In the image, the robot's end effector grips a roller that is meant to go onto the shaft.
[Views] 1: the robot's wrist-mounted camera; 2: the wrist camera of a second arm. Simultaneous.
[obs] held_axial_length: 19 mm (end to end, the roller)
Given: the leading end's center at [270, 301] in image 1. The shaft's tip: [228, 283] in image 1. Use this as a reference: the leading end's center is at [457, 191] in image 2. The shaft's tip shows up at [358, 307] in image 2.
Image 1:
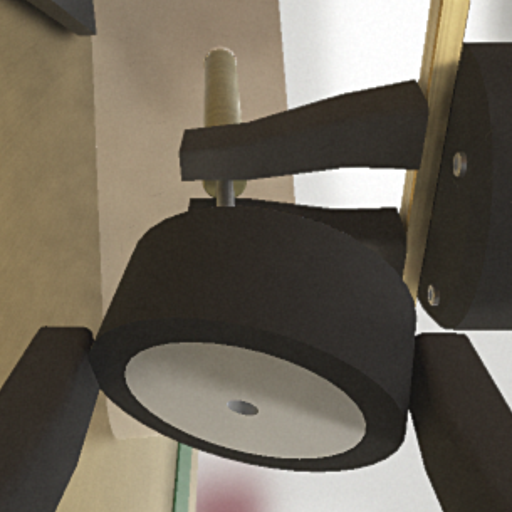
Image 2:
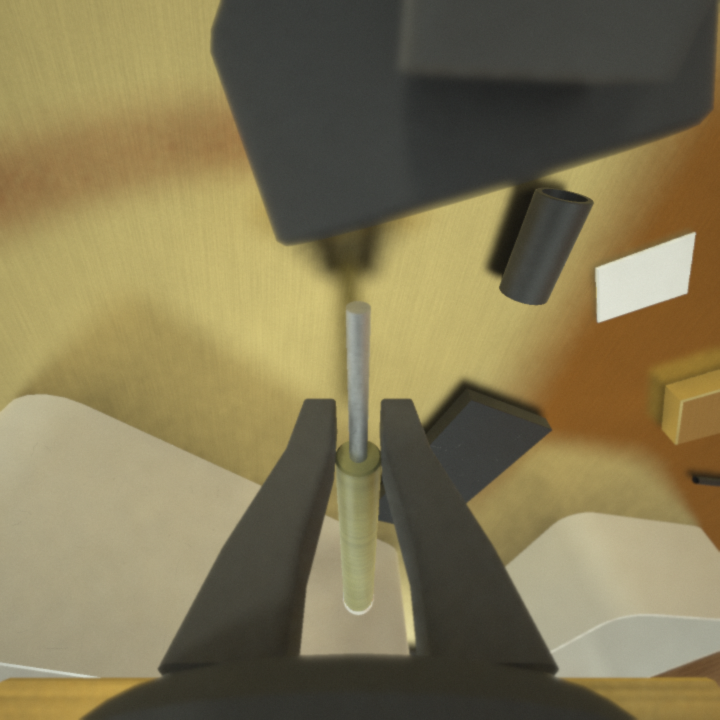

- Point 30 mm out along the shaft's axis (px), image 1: [232, 400]
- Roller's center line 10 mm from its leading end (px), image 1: [256, 355]
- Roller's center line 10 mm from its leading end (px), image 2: [441, 99]
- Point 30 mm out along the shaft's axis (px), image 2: [358, 92]
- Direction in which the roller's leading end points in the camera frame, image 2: [0.28, 0.89, 0.36]
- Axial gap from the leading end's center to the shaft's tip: 20.5 mm
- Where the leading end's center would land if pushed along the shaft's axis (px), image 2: [436, 329]
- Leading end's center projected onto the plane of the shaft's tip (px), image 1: [261, 230]
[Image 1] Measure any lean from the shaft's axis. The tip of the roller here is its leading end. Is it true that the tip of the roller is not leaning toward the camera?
No
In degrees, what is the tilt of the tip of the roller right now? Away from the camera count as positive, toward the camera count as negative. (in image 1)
-16.1°
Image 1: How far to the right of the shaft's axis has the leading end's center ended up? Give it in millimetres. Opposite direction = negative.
7.2
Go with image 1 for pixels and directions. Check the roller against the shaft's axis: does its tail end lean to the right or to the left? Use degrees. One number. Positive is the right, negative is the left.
-16.8
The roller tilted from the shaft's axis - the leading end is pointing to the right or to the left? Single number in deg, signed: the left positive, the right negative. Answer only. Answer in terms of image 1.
-16.8
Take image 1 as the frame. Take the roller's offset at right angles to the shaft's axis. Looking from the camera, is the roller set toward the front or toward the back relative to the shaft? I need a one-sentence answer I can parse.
It is set toward the front.
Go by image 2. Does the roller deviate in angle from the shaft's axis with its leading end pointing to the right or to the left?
Right
